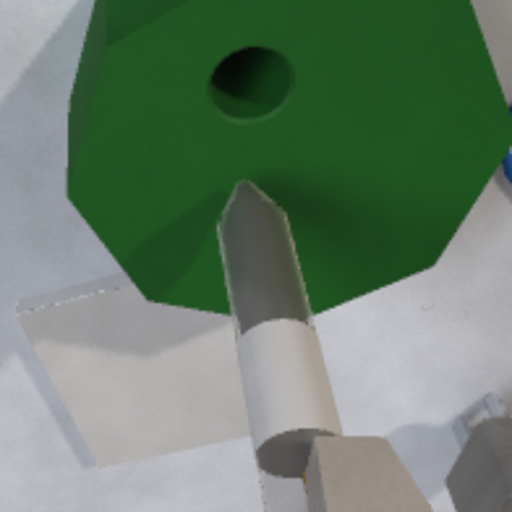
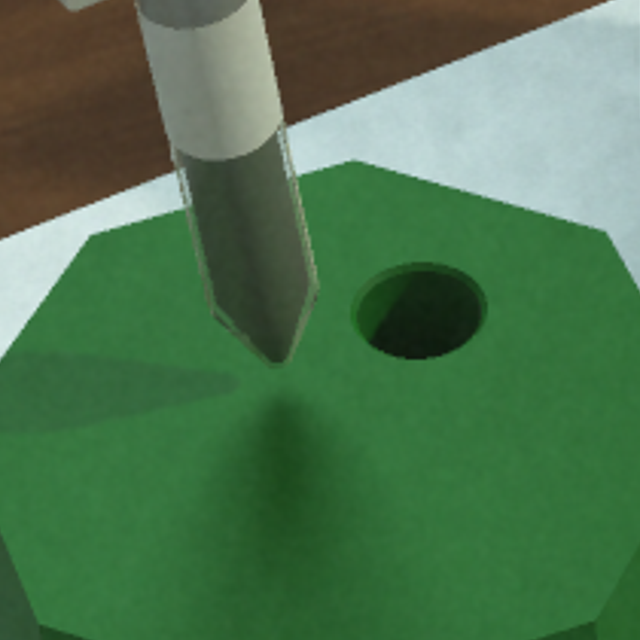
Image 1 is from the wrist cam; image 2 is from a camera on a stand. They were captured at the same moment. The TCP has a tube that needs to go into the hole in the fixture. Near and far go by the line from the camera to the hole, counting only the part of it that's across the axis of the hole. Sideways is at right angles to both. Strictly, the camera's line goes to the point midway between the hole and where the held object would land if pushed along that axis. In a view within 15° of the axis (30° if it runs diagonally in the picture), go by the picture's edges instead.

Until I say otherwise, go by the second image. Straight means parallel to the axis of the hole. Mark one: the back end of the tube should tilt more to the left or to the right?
right
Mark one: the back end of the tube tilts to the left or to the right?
left
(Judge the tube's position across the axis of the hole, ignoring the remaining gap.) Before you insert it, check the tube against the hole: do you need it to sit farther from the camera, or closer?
Farther
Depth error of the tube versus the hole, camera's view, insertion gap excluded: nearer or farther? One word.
nearer
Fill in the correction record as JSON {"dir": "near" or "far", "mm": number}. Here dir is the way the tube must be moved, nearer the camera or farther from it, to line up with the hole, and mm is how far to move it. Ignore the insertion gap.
{"dir": "far", "mm": 9}
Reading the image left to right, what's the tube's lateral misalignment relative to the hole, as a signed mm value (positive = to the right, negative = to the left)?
-16 mm
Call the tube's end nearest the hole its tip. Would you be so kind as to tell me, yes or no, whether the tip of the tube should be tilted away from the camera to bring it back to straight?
No
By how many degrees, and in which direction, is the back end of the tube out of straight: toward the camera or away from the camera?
2°, toward the camera
